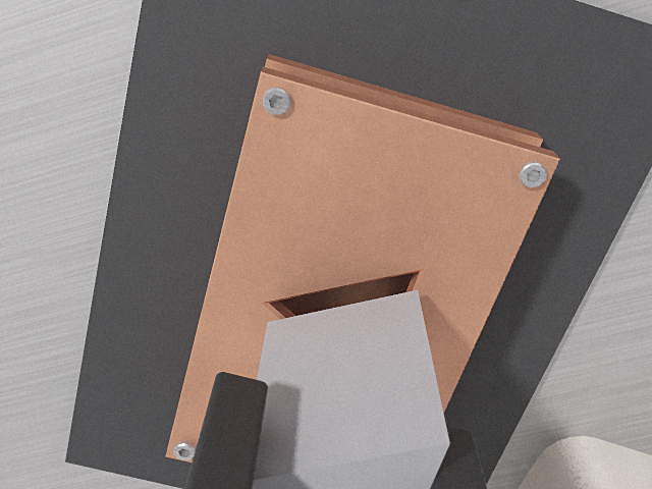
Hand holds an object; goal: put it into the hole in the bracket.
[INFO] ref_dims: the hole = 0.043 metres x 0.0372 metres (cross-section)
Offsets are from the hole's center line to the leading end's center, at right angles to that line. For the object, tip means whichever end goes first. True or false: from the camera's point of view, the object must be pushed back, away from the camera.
False
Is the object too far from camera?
Yes
